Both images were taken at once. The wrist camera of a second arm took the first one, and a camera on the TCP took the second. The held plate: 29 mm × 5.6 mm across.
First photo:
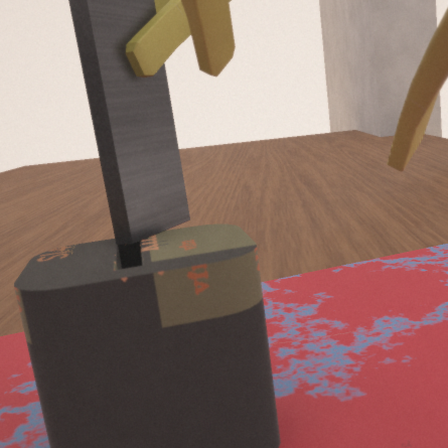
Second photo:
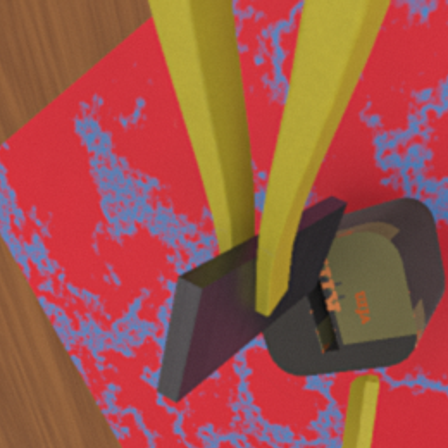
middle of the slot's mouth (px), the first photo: (128, 253)
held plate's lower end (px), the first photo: (155, 231)
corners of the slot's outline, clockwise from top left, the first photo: (117, 243), (140, 240), (142, 265), (115, 269)
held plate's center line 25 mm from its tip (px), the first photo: (140, 145)
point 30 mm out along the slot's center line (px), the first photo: (107, 133)
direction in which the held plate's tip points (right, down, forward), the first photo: [0.12, 0.97, 0.22]
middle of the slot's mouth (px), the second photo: (320, 312)
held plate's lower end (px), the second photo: (323, 243)
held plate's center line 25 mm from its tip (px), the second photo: (291, 265)
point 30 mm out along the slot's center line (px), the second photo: (285, 348)
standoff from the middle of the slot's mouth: 0 mm
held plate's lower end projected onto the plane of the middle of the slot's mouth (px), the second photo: (323, 243)
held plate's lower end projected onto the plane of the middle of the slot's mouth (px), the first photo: (156, 232)

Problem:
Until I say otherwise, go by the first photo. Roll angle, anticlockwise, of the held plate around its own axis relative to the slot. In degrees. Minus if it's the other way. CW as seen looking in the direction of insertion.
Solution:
-37

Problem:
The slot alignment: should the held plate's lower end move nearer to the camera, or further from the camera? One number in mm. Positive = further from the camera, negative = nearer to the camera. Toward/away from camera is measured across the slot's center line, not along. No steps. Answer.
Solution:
-22

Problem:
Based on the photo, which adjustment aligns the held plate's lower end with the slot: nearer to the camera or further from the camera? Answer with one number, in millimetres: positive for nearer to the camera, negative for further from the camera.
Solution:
22
